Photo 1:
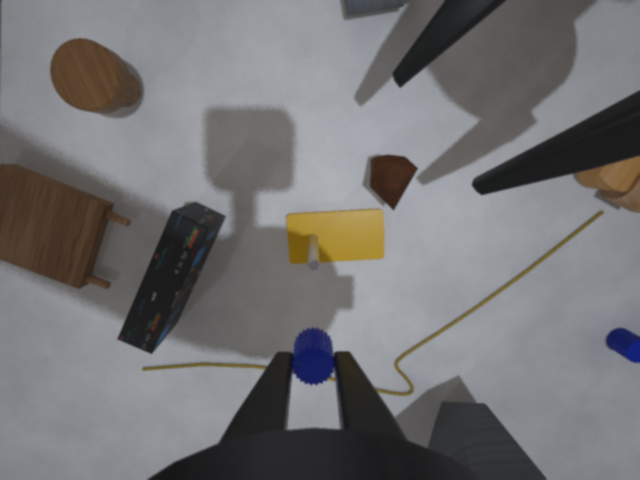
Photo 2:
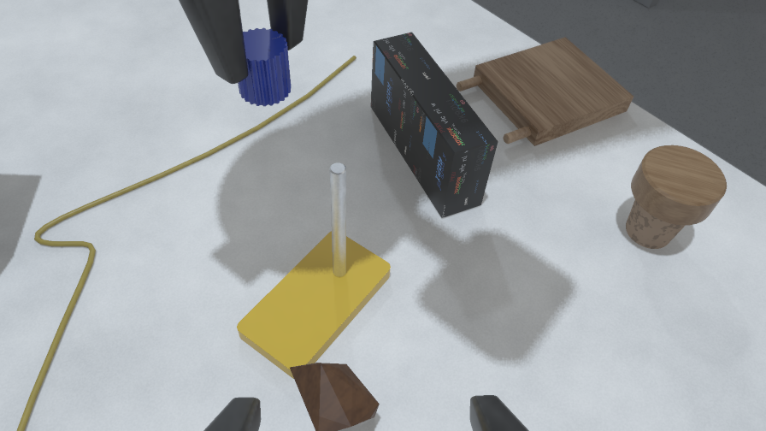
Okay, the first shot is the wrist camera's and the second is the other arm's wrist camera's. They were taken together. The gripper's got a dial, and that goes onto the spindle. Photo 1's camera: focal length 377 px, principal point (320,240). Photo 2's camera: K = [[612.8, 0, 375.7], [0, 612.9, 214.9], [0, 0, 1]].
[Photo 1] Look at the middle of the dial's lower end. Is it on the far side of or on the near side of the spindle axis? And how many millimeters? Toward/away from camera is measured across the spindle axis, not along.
far side, 32 mm
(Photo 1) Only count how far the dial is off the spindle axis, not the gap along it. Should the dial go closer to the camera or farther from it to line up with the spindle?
Closer
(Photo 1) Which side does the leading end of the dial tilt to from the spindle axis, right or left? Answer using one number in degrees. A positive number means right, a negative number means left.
0
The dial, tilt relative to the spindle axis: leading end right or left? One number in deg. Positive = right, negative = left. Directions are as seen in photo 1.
0
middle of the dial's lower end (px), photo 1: (313,344)
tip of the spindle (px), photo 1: (313,265)
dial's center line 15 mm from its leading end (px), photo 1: (313,362)
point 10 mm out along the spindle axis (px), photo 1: (313,272)
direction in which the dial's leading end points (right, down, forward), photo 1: [-0.02, -0.21, 0.98]
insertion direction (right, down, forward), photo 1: [-0.02, -0.21, 0.98]
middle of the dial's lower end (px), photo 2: (265,89)
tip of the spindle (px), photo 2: (337,167)
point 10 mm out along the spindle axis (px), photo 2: (337,146)
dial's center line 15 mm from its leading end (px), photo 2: (260,51)
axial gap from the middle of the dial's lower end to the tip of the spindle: 15 mm
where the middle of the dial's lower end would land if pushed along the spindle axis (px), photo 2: (269,123)
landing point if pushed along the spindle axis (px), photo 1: (313,329)
